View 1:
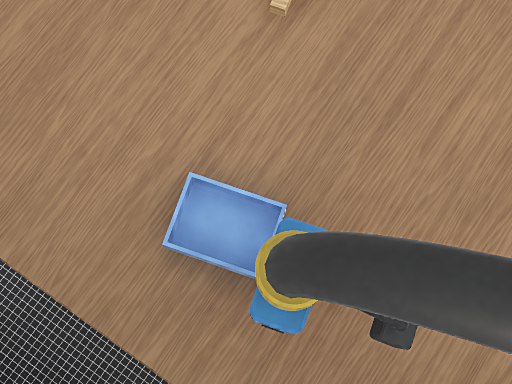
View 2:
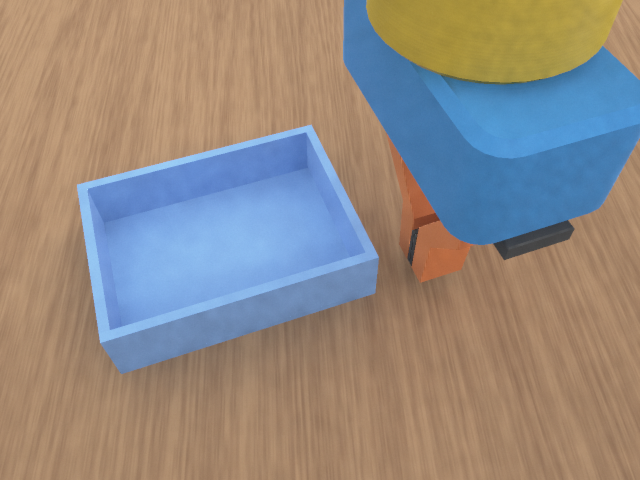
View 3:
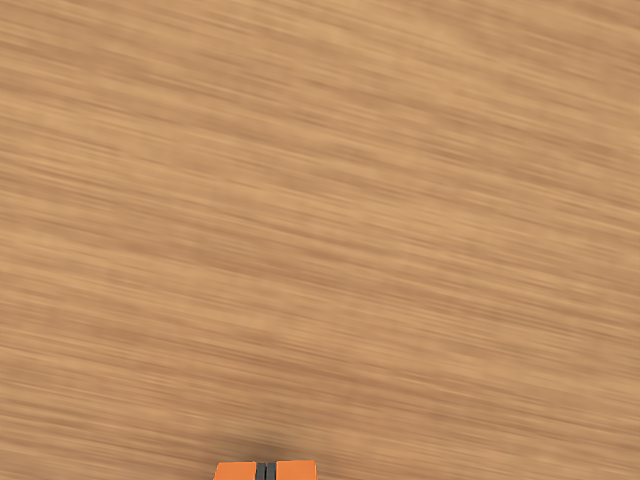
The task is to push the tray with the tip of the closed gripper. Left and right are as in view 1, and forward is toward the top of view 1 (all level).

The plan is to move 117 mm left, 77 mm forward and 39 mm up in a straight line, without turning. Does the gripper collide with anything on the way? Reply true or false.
true
